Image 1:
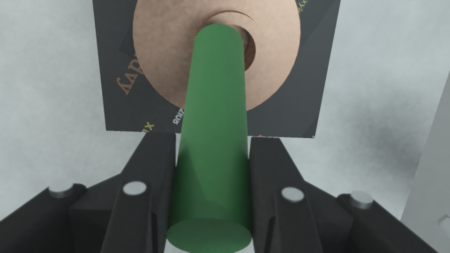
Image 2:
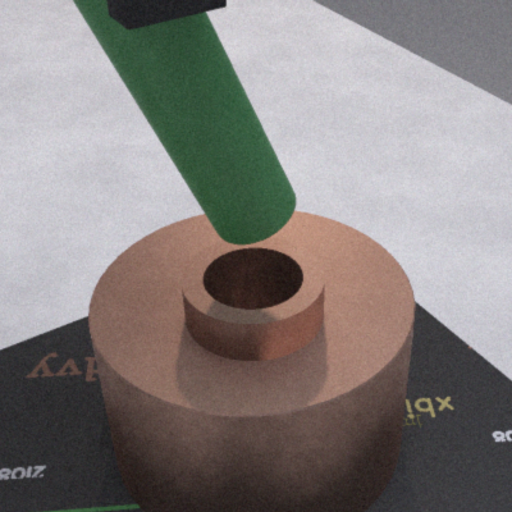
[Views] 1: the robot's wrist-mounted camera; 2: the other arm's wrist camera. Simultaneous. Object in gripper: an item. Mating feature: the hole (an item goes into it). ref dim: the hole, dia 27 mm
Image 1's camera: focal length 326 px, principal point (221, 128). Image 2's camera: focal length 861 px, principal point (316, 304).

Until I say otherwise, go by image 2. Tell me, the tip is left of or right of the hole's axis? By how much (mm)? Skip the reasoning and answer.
1 mm right

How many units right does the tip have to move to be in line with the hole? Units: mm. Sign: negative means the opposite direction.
-1

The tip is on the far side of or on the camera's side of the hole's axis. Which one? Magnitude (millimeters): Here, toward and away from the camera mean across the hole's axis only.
8 mm to the far side

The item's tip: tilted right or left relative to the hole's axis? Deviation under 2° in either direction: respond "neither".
right

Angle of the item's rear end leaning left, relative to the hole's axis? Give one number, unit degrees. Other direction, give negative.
20

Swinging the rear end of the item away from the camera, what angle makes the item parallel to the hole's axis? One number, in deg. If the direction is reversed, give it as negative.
11

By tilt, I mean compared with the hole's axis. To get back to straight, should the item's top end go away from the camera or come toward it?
Away
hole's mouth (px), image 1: (230, 51)
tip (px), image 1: (218, 46)
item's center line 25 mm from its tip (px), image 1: (217, 80)
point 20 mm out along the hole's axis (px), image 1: (231, 59)
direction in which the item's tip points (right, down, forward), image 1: [0.02, -0.73, 0.68]
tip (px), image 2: (255, 211)
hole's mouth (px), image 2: (253, 277)
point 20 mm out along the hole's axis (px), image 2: (250, 215)
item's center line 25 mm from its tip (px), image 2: (216, 142)
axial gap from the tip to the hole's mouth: 16 mm
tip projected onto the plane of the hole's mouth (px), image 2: (256, 259)
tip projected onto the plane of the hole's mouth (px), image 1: (218, 40)

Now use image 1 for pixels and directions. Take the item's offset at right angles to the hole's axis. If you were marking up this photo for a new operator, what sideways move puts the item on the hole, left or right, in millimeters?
Right, 6 mm
